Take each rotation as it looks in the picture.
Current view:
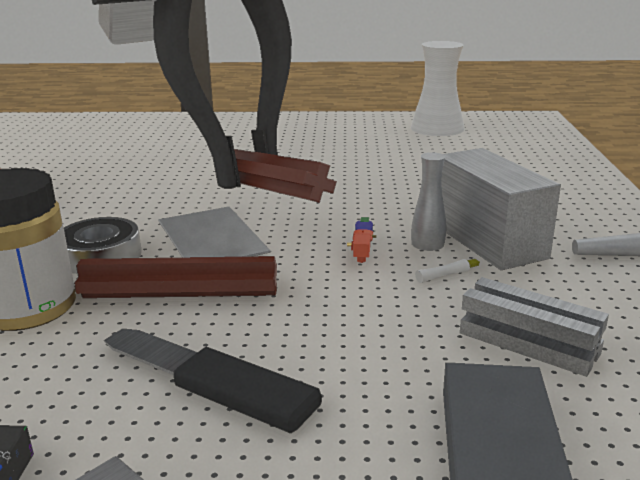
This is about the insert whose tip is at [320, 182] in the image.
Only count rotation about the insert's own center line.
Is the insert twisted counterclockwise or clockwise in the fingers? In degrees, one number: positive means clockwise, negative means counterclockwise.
27.2

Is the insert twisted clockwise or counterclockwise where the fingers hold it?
Clockwise
